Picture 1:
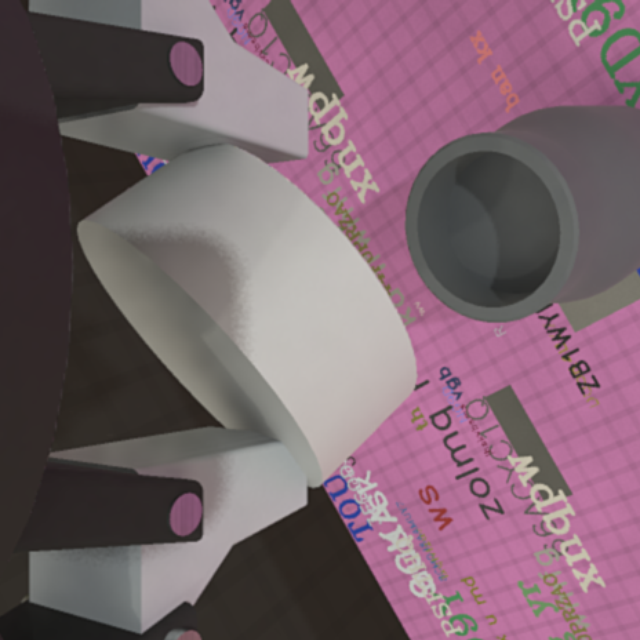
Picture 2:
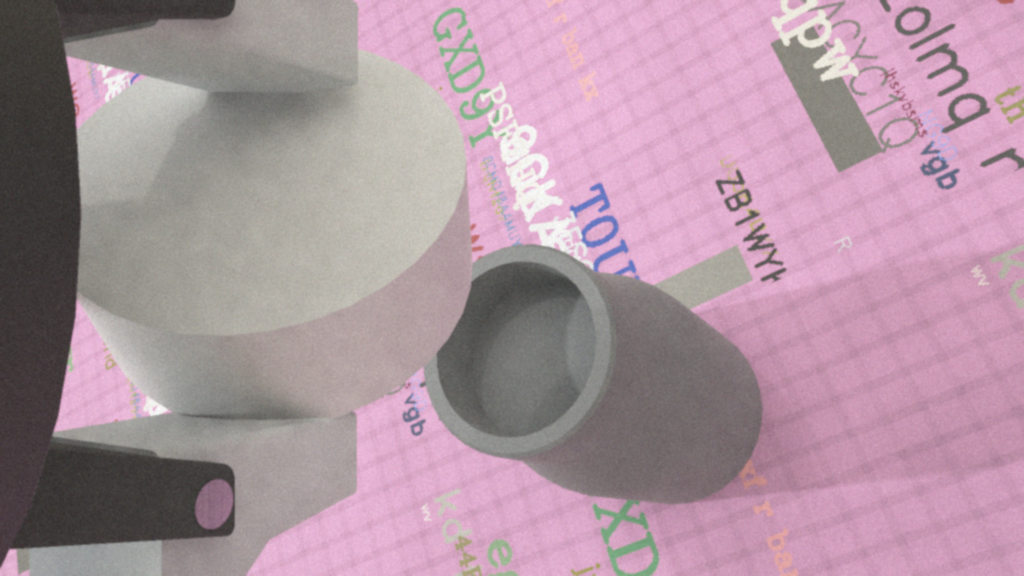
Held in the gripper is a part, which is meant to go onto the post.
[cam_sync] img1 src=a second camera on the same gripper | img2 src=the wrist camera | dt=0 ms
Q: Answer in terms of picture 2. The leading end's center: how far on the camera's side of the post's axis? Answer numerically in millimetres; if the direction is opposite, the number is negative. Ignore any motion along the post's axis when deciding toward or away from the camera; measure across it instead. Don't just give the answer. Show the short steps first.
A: Picture 2: leading end at (291, 271), post at (512, 347)
Picture 1: leading end at (298, 280), post at (485, 231)
Let g be the gap along the axis, d the offset away from picture 2's camera, and s the offset downward in picture 2
s ≈ 1.6 mm
In picture 2 it looks 30.3 mm out along the axis: 0.49 g + 0.87 d - 0.01 s = 30.3
In picture 1 it looks 28.3 mm out along the axis: 0.44 g - 0.78 d - 0.45 s = 28.3
Solving: g = 63.9 mm, d = -1.2 mm
So: 1.2

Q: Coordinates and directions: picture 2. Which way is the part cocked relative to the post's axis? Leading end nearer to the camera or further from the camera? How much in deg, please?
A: Further, 15 degrees

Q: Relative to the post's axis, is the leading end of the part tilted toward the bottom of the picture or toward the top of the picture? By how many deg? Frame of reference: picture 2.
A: Down, 32 degrees
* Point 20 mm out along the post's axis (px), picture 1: (442, 245)
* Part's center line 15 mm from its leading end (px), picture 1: (220, 346)
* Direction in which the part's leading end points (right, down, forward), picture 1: [0.65, -0.63, 0.42]
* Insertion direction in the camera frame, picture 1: [0.47, -0.25, 0.85]
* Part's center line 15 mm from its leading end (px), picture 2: (266, 189)
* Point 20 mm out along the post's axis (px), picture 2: (460, 326)
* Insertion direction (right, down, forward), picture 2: [0.46, 0.24, 0.86]
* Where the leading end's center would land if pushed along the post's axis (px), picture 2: (514, 356)
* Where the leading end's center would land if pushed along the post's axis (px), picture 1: (481, 223)

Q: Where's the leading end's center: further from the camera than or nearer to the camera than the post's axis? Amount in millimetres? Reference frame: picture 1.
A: Further, 0.2 mm
